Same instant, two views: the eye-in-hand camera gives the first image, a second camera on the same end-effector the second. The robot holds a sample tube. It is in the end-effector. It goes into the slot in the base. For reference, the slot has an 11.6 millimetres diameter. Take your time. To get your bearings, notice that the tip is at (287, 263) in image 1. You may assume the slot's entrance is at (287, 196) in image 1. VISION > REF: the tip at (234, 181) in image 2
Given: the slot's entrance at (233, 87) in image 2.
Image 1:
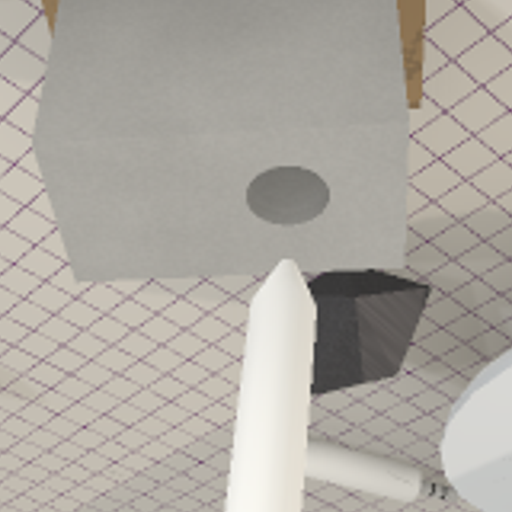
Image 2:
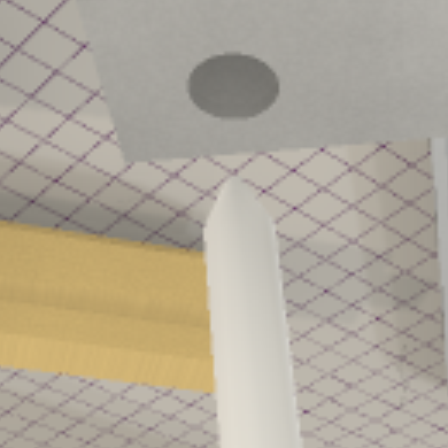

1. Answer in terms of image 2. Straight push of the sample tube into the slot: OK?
Not yet. Tilt the sample tube's rear end 5° left, pivoting on its tip. Shift the sample tube 1.8 mm to the near side. Then push it straight in.
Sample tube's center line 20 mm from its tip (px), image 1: (275, 389)
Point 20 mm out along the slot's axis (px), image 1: (288, 309)
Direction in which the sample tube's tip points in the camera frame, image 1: [0.10, -0.78, 0.62]
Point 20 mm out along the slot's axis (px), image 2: (232, 209)
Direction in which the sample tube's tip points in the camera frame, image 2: [-0.10, -0.79, 0.61]
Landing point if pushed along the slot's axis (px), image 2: (235, 98)
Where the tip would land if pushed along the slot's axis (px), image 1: (287, 186)
